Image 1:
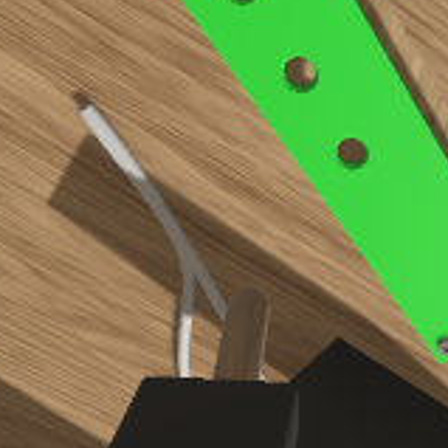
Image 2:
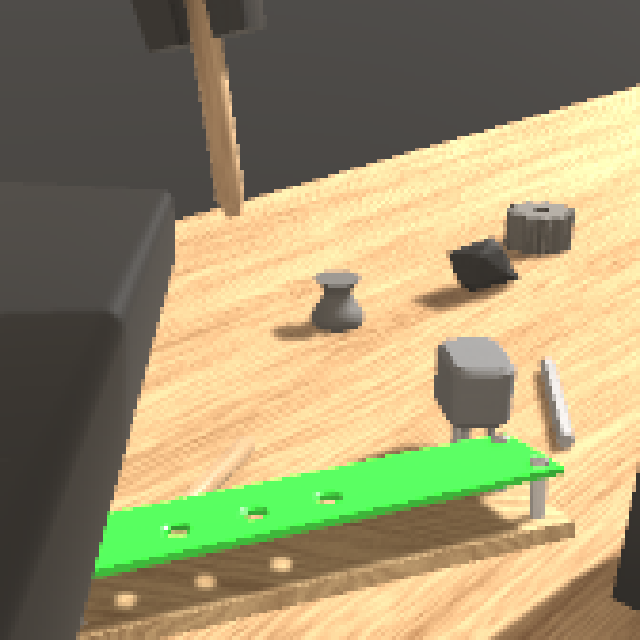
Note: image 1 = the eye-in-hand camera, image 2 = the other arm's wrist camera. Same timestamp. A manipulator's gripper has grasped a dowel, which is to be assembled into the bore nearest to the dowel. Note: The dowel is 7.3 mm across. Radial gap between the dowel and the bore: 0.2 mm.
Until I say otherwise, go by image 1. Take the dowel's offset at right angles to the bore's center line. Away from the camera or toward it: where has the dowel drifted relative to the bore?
Away from it
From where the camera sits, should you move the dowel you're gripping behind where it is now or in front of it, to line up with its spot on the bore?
In front
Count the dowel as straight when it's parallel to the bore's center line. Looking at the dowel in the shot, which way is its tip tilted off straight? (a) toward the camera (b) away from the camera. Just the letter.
b
